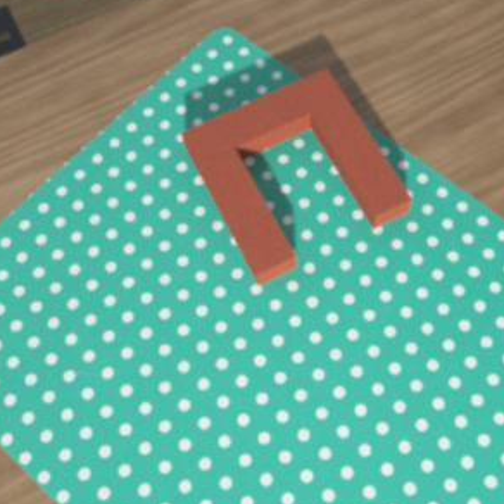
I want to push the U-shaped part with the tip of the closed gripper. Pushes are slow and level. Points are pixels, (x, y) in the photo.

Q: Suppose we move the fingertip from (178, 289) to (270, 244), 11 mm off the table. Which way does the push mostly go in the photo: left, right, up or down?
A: right

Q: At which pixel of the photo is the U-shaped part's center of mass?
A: (288, 162)

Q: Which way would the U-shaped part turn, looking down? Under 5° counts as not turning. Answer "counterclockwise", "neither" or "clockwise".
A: counterclockwise
